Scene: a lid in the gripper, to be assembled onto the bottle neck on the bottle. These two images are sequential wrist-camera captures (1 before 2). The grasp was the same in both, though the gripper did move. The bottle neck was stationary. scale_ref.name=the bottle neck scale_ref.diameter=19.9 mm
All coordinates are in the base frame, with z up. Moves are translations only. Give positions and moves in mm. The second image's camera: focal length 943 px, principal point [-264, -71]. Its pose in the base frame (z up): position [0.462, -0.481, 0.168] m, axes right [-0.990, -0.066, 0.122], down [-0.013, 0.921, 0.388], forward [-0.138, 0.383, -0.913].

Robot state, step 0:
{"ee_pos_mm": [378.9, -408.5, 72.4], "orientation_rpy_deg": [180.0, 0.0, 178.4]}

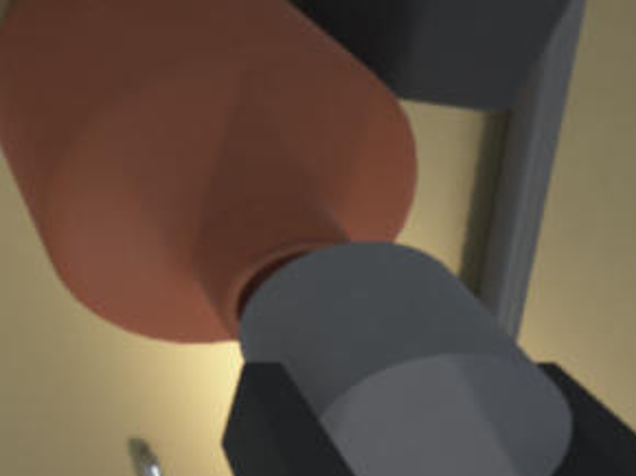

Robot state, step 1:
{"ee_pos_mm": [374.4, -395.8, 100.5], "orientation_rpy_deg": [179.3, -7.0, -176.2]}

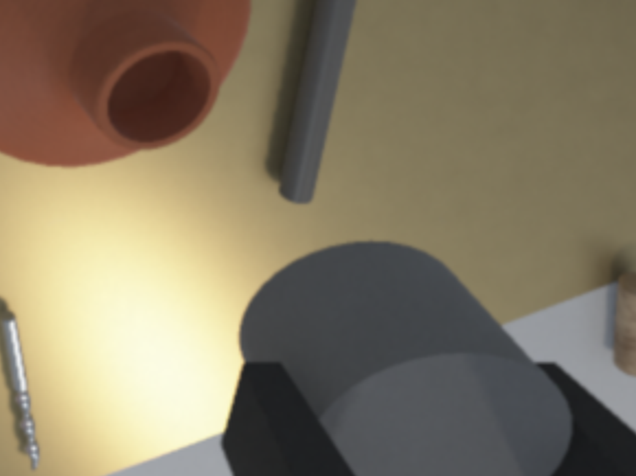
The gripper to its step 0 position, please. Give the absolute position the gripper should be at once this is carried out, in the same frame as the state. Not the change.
[378.9, -408.5, 72.4]
